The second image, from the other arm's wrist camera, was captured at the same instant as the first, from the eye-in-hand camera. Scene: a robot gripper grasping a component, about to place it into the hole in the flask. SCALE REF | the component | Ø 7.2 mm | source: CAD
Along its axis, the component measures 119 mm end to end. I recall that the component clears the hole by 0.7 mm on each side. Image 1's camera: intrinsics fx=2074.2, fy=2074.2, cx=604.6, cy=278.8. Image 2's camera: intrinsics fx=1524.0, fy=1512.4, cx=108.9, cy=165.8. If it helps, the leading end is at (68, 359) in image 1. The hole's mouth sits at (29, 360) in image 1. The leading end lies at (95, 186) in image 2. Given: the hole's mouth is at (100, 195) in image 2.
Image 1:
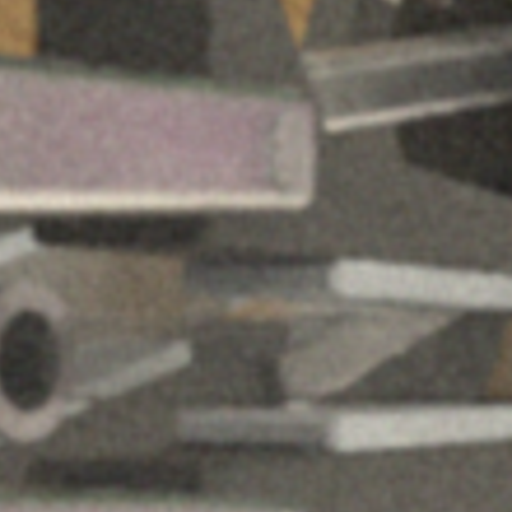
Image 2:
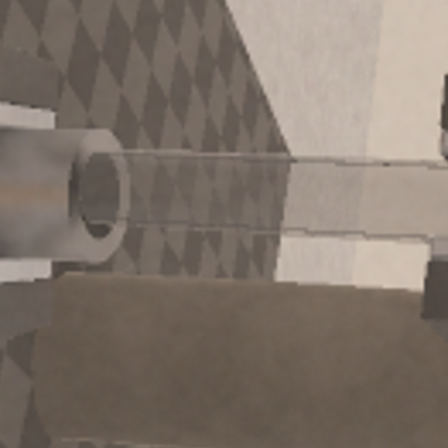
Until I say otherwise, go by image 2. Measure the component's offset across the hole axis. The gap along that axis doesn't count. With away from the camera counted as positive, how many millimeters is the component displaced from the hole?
-3 mm
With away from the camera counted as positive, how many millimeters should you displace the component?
3 mm
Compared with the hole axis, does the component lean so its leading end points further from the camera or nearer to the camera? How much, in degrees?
nearer, 1.3°
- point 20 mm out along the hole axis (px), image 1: (239, 363)
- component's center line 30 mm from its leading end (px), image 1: (383, 357)
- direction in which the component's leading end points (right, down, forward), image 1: [-0.92, 0.02, 0.39]
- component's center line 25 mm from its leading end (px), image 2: (350, 198)
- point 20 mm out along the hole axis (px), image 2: (294, 200)
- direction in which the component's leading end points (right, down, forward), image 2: [-0.90, -0.04, 0.44]
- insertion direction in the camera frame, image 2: [-0.89, -0.01, 0.45]
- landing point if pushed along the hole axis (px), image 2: (83, 186)
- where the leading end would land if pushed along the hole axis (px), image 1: (55, 359)
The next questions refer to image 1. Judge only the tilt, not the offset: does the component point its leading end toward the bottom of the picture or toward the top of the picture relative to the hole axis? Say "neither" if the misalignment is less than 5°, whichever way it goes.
neither
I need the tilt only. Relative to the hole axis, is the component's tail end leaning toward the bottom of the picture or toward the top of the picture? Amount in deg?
up, 0.9°
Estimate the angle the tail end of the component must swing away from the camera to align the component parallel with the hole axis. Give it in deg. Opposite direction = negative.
+1.6
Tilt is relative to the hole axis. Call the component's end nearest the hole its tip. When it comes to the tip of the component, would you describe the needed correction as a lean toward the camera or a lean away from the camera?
Toward
